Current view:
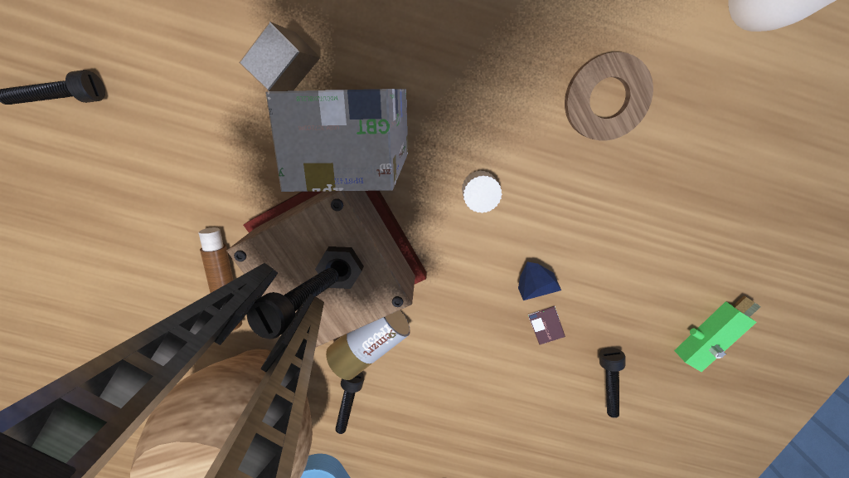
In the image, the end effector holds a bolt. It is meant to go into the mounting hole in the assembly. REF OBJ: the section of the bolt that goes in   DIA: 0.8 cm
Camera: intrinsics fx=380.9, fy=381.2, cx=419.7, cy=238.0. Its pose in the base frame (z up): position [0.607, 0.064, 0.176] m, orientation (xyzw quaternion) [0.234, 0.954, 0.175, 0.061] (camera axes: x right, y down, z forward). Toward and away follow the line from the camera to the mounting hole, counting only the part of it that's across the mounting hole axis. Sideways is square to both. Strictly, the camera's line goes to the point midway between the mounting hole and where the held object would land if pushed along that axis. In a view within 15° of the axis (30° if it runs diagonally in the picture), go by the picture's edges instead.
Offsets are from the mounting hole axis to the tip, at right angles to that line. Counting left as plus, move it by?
-2 mm
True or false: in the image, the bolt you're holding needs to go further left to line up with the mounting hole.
False
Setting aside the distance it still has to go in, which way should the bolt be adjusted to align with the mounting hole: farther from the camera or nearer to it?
Nearer
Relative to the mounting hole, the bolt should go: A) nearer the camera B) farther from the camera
A
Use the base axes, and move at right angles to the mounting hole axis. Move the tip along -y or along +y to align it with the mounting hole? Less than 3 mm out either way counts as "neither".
neither
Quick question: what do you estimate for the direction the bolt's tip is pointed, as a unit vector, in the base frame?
[-0.12, 0.22, -0.97]
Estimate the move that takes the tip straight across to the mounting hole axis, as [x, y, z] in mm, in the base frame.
[-2.6, 0.5, 0.0]
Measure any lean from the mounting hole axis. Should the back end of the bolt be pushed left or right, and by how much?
Right, 14.6°
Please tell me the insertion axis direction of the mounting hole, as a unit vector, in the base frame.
[0.00, 0.00, -1.00]
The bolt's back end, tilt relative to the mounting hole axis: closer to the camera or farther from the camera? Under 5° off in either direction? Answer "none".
none
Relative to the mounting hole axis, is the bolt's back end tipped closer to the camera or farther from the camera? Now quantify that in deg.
closer, 1.1°
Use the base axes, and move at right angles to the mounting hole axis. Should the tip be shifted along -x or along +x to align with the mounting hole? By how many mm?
-x, 3 mm
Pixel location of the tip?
(331,275)
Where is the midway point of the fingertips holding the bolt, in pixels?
(285,295)
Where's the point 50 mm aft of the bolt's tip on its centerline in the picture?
(265,319)
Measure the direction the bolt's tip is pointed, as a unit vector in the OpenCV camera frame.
[0.24, -0.22, 0.95]
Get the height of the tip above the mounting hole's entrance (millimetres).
4 mm
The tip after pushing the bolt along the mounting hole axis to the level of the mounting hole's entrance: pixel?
(333,271)
